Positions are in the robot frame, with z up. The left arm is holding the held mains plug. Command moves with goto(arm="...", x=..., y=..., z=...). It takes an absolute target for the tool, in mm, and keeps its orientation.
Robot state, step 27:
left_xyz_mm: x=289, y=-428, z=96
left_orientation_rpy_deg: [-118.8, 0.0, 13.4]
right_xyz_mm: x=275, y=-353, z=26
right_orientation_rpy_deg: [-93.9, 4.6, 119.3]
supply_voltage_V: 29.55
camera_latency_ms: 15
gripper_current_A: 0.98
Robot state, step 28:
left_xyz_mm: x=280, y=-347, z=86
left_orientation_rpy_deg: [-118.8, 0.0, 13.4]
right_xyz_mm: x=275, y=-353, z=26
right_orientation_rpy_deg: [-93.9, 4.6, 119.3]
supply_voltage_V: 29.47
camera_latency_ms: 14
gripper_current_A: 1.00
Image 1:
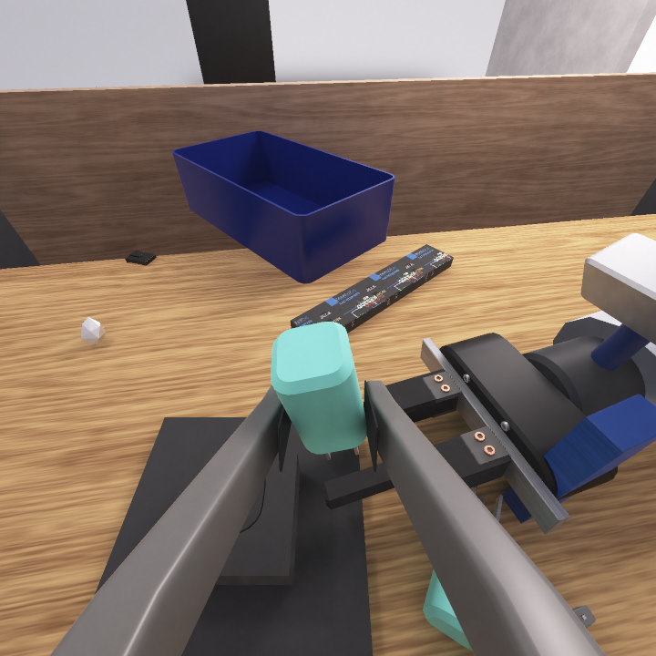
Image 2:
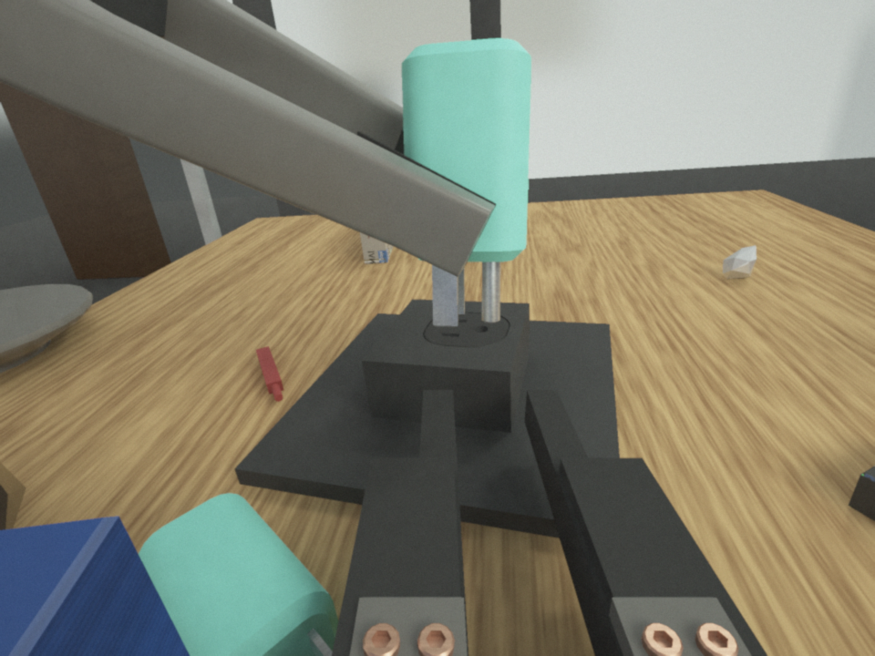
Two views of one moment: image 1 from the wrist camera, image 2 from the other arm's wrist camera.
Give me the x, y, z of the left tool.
x=280, y=-347, z=86

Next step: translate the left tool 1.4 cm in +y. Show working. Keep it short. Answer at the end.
Now at x=280, y=-347, z=86
Move by x=0, y=14, z=0
x: 280 + 0 = 280
y: -347 + 14 = -333
z: 86 + 0 = 86
Final answer: goto(arm="left", x=280, y=-333, z=86)

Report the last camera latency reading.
14 ms
